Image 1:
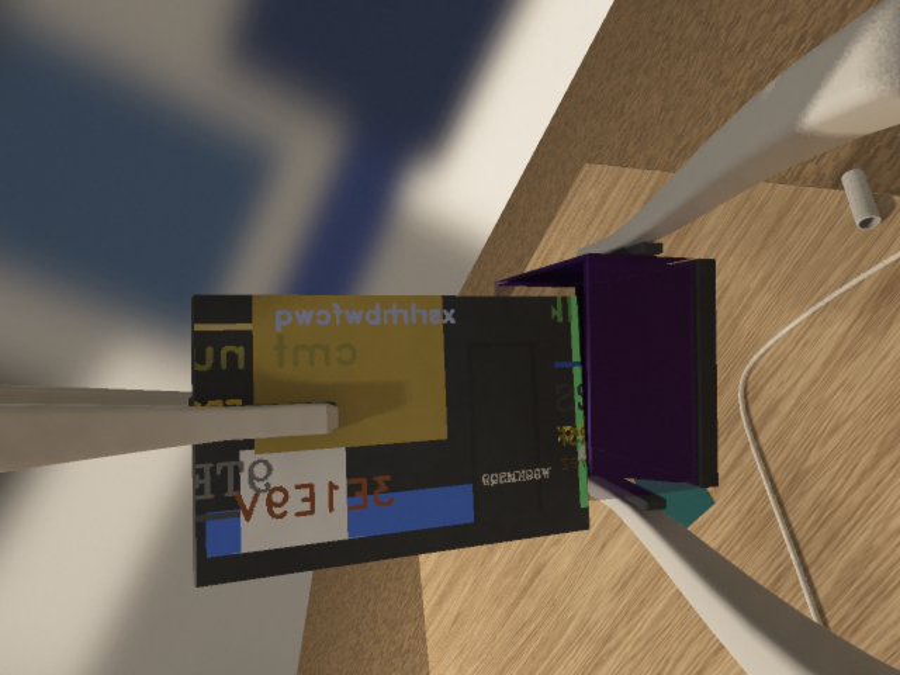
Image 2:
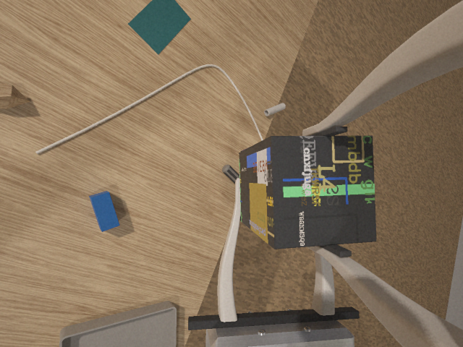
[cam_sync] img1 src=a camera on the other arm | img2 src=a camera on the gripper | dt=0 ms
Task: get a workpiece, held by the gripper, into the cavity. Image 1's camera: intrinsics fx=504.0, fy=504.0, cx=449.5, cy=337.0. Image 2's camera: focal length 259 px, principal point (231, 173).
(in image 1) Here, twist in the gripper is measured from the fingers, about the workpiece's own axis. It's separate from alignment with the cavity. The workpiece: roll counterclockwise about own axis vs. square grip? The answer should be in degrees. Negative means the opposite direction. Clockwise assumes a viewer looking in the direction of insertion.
0.0
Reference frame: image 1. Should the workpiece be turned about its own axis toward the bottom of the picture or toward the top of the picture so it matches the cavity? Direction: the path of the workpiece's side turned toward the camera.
Down
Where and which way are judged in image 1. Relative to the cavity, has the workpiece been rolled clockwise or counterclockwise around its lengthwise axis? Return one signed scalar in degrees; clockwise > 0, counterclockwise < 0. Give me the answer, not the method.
-3.4
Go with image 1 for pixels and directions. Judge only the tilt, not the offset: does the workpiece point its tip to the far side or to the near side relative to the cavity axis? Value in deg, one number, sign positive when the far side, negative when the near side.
-0.4
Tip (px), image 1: (533, 404)
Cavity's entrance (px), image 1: (532, 370)
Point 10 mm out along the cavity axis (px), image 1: (497, 371)
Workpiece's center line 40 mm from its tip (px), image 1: (380, 414)
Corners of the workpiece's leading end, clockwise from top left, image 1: (494, 321), (577, 299), (590, 525), (502, 480)
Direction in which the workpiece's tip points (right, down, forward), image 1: [0.96, -0.02, 0.29]
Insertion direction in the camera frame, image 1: [0.96, -0.01, 0.29]
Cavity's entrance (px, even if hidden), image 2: (283, 183)
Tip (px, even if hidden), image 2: (272, 185)
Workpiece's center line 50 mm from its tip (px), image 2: (301, 188)
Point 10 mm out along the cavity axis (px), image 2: (288, 184)
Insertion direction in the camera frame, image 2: [-0.17, 0.01, 0.98]
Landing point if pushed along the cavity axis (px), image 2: (272, 185)
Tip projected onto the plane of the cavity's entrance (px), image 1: (535, 404)
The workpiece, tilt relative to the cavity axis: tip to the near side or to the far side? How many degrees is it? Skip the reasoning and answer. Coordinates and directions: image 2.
Far side, 0.8 degrees
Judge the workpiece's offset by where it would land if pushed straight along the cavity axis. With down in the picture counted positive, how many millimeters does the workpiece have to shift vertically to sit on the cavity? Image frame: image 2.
-2.1 mm
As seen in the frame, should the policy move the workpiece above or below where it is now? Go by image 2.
Above
